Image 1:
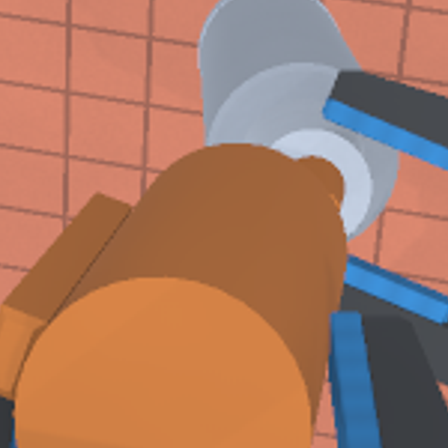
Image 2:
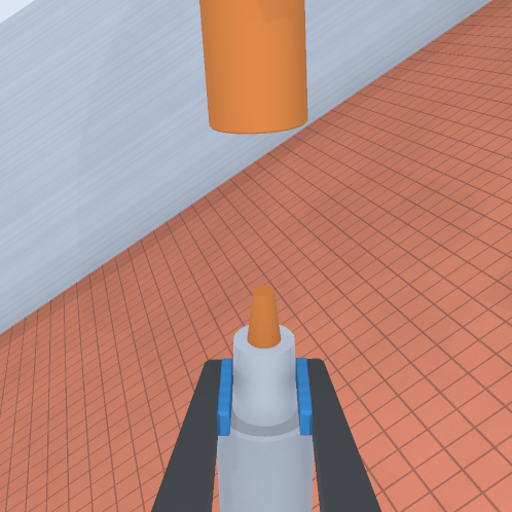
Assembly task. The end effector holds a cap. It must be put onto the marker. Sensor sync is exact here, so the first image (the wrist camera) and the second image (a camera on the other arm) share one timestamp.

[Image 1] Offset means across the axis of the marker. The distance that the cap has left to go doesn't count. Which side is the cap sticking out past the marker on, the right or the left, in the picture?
left
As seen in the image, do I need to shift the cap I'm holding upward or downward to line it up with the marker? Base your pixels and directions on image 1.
downward
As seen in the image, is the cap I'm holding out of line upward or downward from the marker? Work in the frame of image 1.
upward
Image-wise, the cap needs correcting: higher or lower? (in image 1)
Lower
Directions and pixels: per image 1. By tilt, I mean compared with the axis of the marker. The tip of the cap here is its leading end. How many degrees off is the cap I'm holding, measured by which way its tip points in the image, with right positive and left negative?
7°
